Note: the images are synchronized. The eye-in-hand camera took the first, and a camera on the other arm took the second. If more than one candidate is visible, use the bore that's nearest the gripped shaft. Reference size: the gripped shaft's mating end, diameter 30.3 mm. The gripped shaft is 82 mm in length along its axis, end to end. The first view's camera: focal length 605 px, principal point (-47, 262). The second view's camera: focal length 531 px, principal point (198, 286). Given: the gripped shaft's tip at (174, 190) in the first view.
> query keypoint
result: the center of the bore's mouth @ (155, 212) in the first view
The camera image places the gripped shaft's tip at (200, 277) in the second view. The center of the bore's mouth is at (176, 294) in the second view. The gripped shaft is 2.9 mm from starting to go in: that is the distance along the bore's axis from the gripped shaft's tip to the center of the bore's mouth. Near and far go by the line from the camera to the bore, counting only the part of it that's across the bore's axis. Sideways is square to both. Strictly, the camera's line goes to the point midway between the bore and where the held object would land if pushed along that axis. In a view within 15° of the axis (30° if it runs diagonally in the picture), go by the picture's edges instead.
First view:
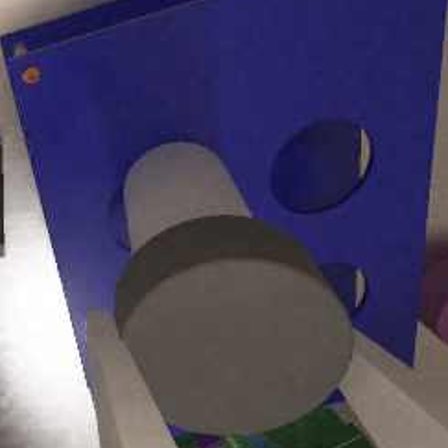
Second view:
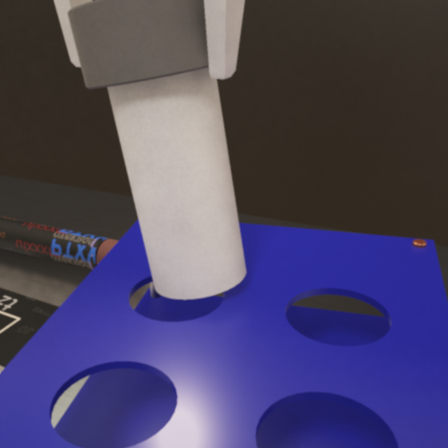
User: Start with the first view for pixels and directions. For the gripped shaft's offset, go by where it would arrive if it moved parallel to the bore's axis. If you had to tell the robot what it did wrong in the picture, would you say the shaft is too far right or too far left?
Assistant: I'd say it's too far right.

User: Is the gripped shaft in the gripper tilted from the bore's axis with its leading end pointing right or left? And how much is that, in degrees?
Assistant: right, 8°

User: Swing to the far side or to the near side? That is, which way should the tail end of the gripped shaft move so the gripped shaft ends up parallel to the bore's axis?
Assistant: far side

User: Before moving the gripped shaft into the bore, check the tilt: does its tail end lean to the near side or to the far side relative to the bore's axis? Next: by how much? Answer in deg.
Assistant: near side, 7°

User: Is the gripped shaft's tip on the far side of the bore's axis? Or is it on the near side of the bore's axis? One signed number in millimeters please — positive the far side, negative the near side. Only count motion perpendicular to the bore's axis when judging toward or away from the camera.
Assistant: -4.4
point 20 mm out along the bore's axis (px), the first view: (175, 241)
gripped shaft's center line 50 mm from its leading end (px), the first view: (202, 271)
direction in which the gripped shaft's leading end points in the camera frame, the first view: [0.18, -0.48, 0.86]
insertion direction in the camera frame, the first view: [0.00, -0.50, 0.87]
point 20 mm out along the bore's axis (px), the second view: (173, 238)
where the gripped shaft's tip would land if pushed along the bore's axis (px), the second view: (200, 285)
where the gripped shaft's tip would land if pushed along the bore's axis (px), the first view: (171, 186)

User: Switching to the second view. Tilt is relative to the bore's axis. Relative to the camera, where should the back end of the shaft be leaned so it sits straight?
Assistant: Toward the camera

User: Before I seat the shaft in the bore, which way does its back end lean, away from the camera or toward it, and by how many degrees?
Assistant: Away from the camera, by 6 degrees.
